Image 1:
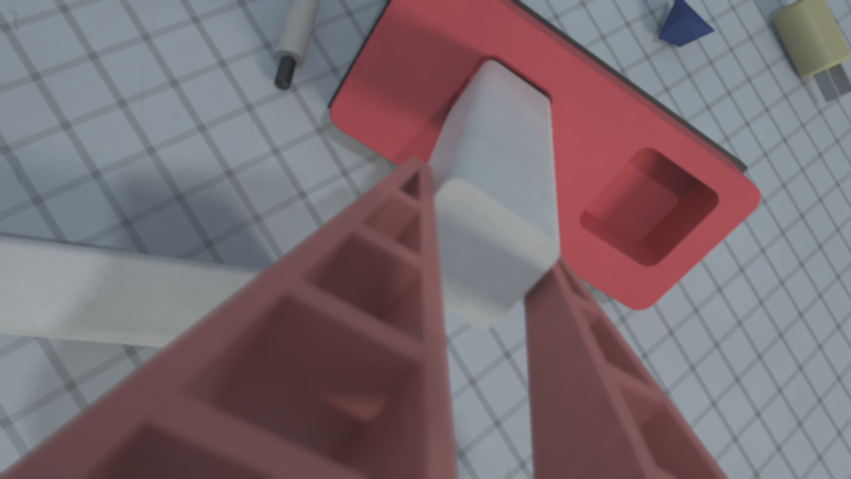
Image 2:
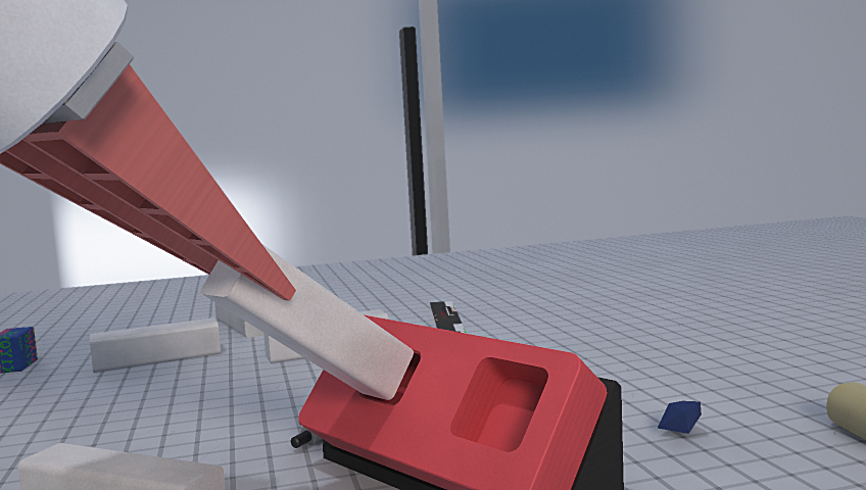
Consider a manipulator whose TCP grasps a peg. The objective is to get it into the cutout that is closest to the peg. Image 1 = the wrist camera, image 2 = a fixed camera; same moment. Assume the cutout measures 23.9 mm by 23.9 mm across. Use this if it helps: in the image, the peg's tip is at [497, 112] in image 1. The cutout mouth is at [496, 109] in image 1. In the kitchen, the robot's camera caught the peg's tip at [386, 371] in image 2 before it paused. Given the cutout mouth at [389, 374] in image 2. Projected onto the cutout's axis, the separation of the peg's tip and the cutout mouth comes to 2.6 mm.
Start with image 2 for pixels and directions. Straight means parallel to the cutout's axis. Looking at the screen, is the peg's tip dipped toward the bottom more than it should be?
No

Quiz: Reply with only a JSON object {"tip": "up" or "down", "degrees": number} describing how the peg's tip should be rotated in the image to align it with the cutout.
{"tip": "down", "degrees": 4}

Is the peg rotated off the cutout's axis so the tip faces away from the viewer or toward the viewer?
Toward

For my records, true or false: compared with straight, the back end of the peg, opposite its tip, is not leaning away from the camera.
False

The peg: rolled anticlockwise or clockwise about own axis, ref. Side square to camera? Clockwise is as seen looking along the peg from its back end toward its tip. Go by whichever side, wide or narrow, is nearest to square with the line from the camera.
Anticlockwise
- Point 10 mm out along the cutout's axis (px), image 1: [498, 119]
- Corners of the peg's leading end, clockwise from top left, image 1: [488, 55], [554, 103], [506, 163], [443, 120]
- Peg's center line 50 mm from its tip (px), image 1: [485, 179]
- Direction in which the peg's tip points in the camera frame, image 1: [0.16, -0.48, 0.86]
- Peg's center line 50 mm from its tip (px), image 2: [299, 314]
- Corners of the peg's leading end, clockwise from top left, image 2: [381, 343], [415, 349], [391, 401], [358, 392]
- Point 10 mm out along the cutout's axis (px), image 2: [375, 362]
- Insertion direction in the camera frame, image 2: [0.56, 0.57, 0.60]
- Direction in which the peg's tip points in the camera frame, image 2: [0.64, 0.53, 0.55]
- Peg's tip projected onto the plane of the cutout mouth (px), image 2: [390, 374]
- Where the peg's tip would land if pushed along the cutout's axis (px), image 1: [497, 109]

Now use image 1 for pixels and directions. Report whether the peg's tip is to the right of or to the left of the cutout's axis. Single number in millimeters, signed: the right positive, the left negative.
0
